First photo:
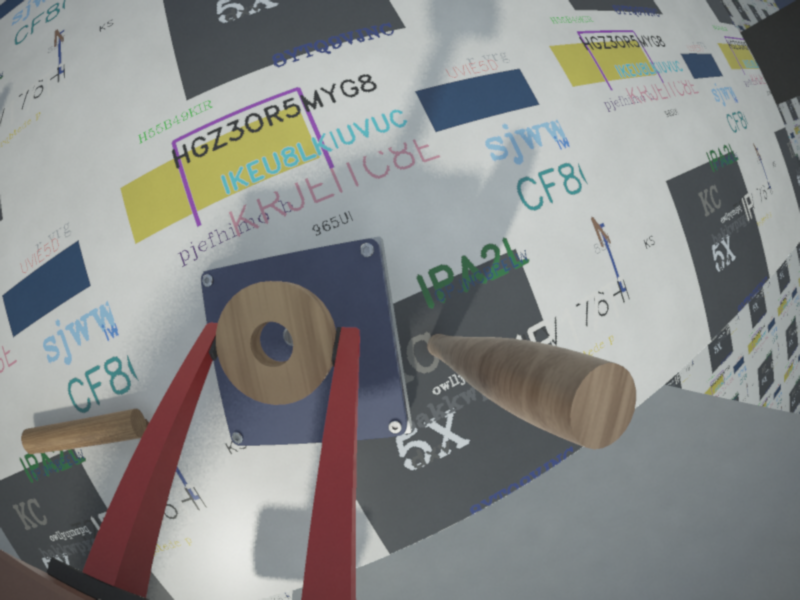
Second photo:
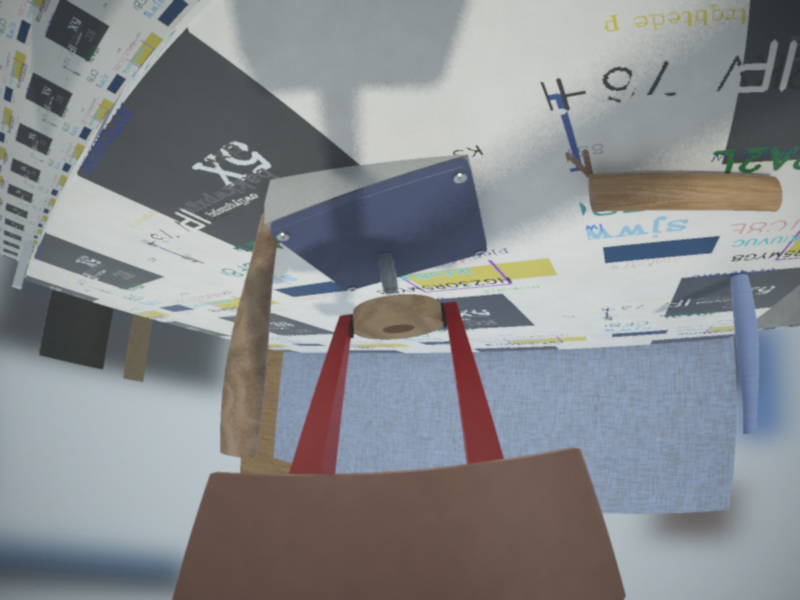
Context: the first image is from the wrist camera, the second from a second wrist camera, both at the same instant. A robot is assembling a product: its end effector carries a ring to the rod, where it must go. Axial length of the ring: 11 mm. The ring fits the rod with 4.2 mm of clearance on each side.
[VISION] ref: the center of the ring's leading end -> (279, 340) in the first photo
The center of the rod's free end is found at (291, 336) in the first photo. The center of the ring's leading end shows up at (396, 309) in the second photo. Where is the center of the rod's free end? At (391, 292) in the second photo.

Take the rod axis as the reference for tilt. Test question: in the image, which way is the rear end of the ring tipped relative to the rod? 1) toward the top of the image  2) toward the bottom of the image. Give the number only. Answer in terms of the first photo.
2

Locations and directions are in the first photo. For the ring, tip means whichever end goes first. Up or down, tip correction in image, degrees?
Down 1.9°

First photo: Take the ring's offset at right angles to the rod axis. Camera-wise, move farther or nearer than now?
Nearer

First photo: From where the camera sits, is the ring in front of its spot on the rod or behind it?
behind

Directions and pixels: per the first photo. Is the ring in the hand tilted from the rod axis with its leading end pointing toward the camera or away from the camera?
Away

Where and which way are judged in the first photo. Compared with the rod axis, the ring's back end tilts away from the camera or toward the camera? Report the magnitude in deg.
Toward, 4.7°
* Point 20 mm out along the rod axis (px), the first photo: (273, 342)
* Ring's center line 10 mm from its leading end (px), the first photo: (272, 344)
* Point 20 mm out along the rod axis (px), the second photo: (397, 327)
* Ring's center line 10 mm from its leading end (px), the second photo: (398, 327)
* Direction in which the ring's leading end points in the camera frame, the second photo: [-0.09, -0.94, 0.32]
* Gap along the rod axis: 10 mm
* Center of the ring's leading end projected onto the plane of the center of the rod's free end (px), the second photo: (393, 291)
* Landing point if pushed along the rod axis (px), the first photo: (289, 337)
